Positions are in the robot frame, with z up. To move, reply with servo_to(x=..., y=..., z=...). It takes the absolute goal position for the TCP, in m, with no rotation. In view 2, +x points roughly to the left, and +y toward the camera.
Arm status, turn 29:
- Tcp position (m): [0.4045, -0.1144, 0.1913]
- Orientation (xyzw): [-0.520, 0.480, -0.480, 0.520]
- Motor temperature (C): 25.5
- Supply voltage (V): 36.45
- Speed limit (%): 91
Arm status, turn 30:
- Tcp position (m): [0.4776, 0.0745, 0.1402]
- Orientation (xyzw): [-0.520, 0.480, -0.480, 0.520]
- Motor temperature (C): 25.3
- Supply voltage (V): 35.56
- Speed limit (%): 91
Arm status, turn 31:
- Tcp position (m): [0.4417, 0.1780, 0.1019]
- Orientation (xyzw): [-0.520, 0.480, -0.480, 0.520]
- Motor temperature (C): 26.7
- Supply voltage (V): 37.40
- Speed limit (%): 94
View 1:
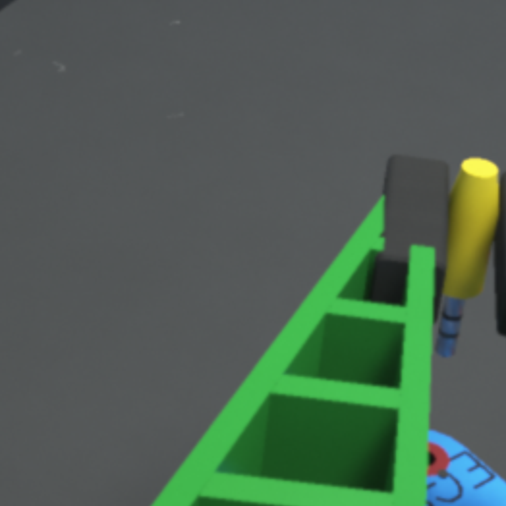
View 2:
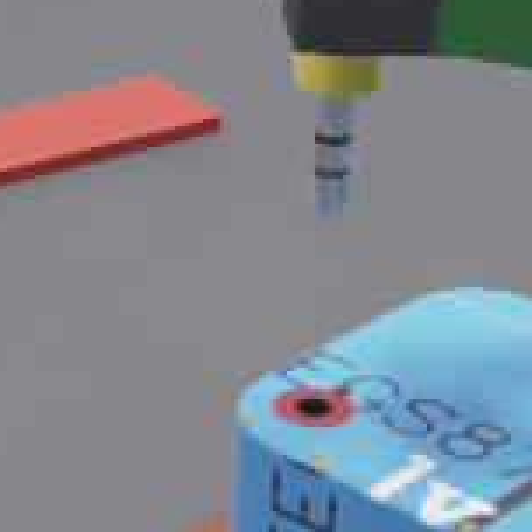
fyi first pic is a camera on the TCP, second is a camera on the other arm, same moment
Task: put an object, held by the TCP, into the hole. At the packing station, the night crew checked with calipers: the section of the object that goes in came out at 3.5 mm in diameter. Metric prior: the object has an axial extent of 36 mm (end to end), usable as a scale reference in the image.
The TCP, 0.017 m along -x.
servo_to(x=0.4247, y=0.1780, z=0.1019)

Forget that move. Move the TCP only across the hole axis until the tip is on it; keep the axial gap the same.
servo_to(x=0.4415, y=0.1780, z=0.1019)
